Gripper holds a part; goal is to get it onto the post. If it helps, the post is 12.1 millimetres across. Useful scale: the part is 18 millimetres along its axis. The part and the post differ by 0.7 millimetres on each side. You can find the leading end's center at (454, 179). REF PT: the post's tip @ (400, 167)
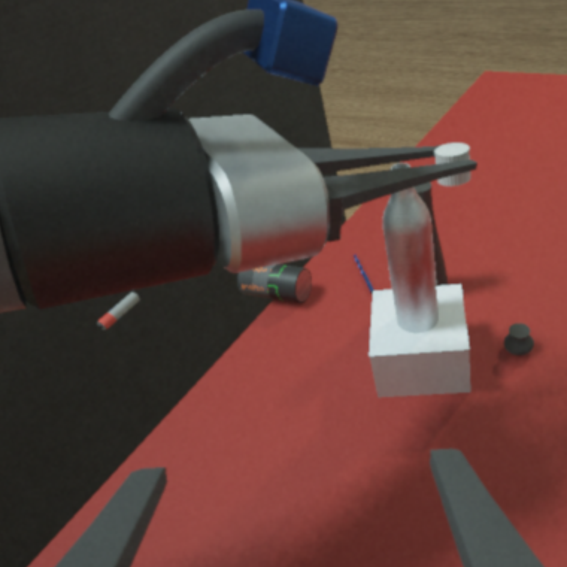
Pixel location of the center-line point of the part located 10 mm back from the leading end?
(453, 162)
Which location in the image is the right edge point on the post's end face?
(410, 166)
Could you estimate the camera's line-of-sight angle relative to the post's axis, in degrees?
62.2
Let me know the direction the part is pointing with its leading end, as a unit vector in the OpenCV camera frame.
[0.14, 0.83, 0.55]
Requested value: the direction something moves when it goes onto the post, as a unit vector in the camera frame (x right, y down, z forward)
[0.12, 0.76, 0.64]
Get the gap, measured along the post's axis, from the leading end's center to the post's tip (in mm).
2.2
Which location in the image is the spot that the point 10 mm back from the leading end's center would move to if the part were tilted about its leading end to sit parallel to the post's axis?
(453, 163)
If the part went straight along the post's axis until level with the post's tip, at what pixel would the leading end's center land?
(454, 182)
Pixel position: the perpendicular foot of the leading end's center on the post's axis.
(400, 164)
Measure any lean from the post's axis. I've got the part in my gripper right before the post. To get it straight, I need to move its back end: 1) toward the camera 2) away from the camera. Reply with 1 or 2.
1
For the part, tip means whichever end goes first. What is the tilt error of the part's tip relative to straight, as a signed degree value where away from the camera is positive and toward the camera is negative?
-6.2°
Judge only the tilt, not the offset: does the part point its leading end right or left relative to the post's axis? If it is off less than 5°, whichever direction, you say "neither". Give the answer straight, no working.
neither
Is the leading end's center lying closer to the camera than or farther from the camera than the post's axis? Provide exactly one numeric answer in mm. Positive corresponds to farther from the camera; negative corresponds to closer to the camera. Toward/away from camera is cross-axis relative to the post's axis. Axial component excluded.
-24.3
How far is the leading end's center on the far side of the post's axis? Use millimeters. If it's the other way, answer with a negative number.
-24.3
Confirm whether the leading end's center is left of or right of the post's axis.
right
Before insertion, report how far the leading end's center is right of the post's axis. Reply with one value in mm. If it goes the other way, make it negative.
+30.7
